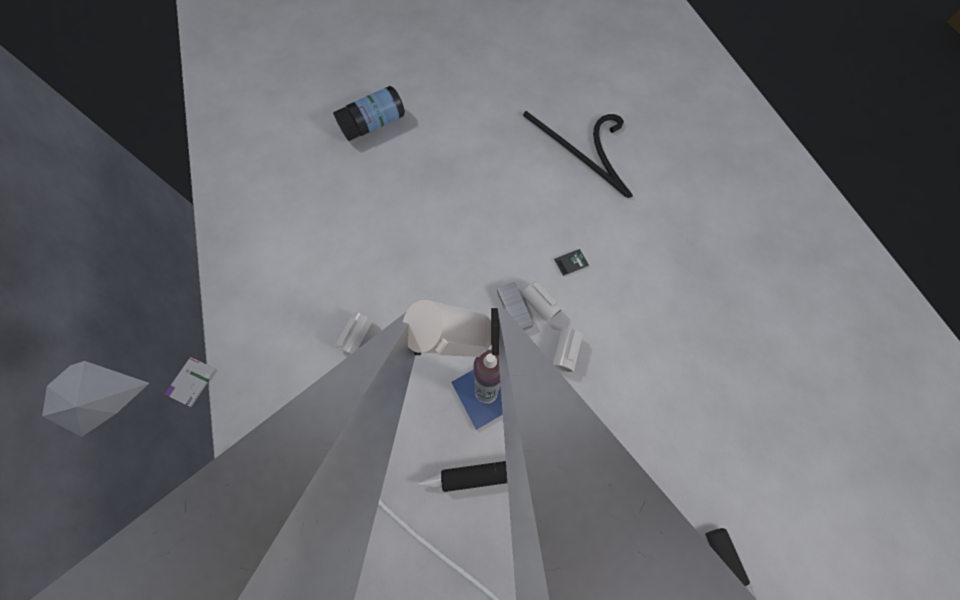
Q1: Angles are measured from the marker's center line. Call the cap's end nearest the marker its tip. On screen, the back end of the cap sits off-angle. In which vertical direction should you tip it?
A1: Up

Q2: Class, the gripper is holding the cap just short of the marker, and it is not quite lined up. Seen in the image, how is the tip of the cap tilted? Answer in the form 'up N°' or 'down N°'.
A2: up 9°

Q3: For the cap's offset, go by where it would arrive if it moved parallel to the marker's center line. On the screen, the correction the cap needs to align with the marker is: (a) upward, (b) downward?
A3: (b) downward

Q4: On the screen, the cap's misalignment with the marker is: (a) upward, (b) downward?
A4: (a) upward

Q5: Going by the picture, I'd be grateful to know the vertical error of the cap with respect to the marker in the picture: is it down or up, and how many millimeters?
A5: Up, 2.3 mm

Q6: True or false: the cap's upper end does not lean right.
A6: true

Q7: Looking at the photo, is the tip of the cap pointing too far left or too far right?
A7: It's pointing too far right.

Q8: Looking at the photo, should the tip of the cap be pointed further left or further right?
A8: It should be pointed further left.

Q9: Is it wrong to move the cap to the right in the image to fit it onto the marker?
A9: No
